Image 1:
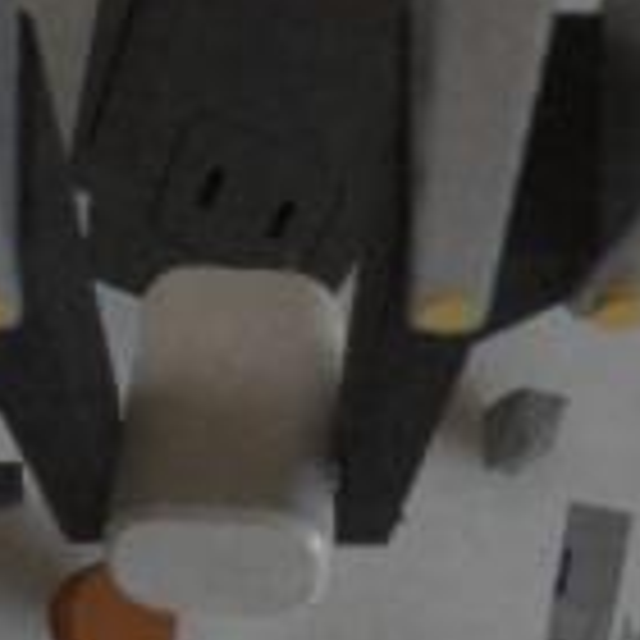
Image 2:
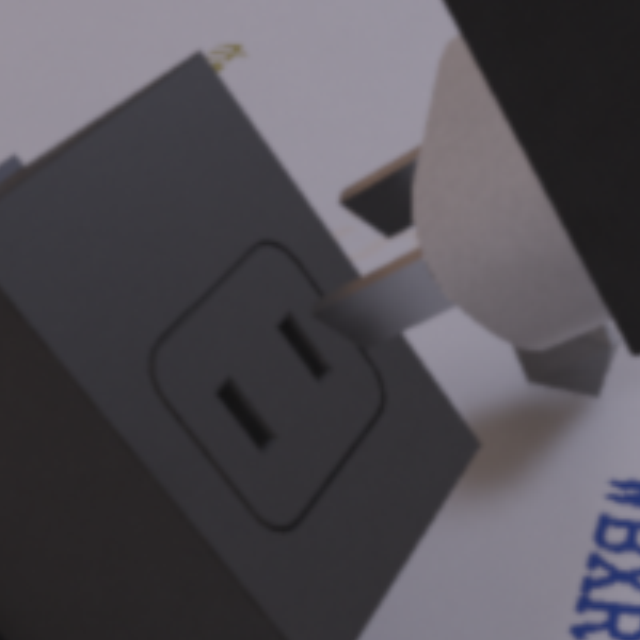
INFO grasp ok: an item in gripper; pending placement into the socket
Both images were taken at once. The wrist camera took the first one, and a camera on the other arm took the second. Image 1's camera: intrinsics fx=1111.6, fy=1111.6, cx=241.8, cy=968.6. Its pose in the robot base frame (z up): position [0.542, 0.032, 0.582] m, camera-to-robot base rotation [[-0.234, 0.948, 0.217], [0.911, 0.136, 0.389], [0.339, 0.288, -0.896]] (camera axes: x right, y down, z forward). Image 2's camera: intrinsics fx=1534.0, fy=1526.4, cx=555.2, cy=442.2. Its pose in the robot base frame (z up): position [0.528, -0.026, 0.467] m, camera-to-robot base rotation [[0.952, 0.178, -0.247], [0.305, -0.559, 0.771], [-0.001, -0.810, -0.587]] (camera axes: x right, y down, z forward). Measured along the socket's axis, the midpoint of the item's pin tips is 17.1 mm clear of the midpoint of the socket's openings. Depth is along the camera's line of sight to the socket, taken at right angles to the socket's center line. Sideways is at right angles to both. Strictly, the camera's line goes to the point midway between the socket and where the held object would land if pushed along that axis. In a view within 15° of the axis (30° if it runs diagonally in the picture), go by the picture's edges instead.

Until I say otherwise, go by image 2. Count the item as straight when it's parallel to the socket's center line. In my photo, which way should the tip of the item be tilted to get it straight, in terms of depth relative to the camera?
Toward the camera
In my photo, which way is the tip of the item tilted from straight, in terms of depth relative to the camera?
Away from the camera
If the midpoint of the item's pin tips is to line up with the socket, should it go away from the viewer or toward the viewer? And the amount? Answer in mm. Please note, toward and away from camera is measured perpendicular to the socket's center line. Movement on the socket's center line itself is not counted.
away, 3.8 mm
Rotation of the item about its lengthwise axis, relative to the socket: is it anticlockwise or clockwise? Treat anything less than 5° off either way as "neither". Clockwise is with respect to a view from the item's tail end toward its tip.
anticlockwise
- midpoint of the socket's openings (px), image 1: (245, 206)
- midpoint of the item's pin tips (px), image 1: (251, 240)
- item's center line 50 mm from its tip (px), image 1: (224, 485)
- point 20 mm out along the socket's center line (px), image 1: (244, 298)
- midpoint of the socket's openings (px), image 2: (276, 381)
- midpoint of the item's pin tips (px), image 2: (350, 271)
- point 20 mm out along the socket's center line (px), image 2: (426, 311)
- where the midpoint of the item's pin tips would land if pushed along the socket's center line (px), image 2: (223, 334)
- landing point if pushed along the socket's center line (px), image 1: (252, 161)
